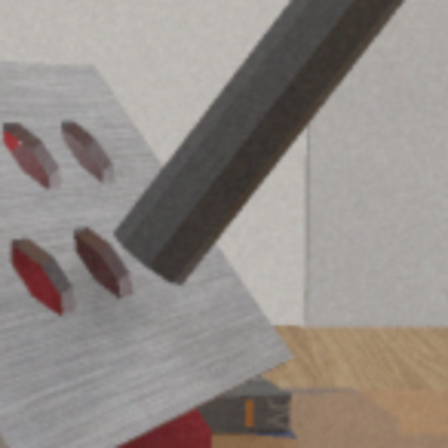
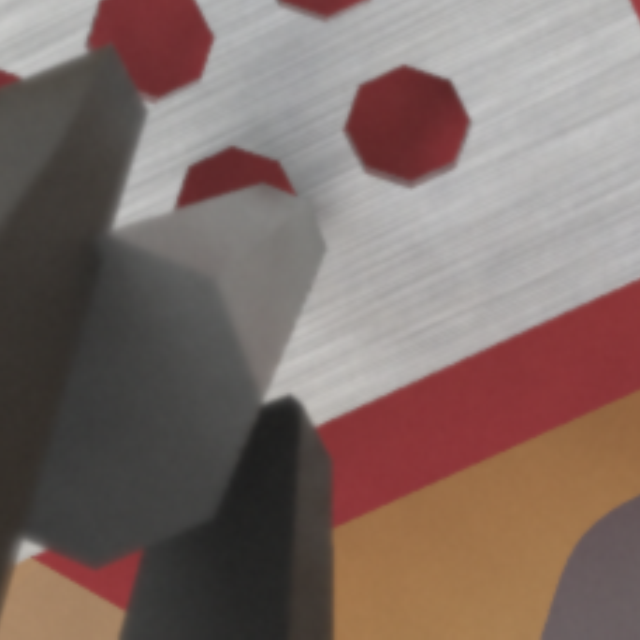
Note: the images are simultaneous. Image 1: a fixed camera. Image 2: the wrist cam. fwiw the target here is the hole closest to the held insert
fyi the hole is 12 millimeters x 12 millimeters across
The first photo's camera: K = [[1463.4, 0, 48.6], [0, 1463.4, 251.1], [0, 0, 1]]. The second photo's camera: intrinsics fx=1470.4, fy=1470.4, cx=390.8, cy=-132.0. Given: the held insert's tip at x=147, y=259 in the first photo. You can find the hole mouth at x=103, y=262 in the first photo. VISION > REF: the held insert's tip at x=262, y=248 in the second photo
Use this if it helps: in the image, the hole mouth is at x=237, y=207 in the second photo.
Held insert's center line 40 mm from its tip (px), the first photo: x=321, y=34
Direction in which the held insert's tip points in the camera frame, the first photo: [-0.59, 0.78, 0.20]
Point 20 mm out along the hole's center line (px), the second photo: x=212, y=292
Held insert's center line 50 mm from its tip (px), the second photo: x=206, y=300
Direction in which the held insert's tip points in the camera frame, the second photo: [-0.01, 0.19, 0.98]
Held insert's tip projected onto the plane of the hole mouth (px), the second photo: x=267, y=228
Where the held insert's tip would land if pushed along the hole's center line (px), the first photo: x=120, y=279
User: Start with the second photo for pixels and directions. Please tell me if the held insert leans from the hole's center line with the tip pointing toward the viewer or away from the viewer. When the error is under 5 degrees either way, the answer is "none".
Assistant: Away
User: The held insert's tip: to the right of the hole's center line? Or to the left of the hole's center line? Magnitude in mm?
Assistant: Right, 3.5 mm
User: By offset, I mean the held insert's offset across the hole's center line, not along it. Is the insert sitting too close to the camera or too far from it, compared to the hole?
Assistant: Too far
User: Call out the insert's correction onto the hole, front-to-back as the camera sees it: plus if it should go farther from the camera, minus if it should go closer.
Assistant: -1.3 mm
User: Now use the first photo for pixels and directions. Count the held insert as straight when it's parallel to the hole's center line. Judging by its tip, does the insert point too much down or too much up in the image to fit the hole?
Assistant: down
